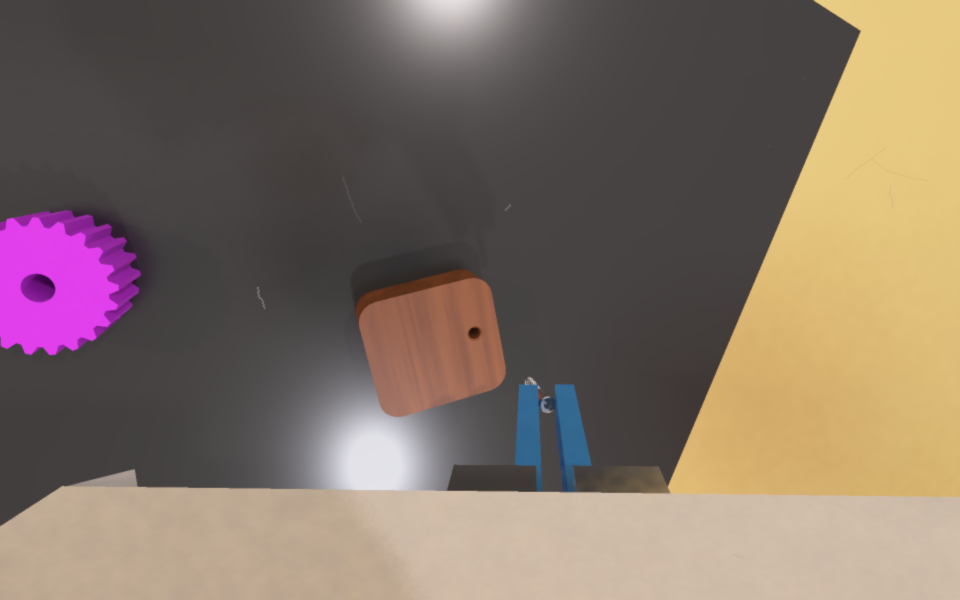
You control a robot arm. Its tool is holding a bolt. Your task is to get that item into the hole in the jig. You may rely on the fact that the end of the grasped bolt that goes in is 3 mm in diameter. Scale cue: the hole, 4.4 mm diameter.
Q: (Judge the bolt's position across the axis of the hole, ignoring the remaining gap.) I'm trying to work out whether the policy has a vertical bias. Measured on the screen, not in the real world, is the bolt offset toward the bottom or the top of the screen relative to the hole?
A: Bottom
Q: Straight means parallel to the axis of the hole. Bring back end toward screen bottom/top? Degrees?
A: Toward screen bottom, 6°
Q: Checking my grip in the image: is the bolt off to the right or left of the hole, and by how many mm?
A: Right, 9.5 mm
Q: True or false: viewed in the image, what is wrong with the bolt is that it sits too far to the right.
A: True
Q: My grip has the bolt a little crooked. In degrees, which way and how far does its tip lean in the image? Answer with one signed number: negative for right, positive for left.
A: -7°
